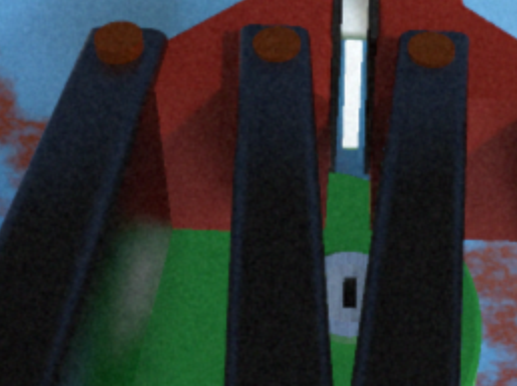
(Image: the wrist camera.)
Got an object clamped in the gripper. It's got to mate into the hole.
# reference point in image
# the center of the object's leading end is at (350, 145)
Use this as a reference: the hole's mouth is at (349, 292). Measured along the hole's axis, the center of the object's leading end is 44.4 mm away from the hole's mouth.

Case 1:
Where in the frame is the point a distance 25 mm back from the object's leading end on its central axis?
(354, 21)
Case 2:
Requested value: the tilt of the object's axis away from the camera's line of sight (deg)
42.3°
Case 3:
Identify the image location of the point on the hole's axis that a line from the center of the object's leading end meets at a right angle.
(356, 121)
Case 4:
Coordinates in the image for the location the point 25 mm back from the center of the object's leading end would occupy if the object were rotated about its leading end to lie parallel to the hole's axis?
(354, 21)
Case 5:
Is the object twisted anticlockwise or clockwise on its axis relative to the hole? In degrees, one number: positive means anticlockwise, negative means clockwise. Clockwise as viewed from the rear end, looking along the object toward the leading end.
0.0
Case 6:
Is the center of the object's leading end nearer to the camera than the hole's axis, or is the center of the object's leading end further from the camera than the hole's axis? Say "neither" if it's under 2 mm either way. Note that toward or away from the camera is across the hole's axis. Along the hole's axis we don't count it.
Nearer
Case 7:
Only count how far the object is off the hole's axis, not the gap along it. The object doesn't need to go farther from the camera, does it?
Yes, it does.
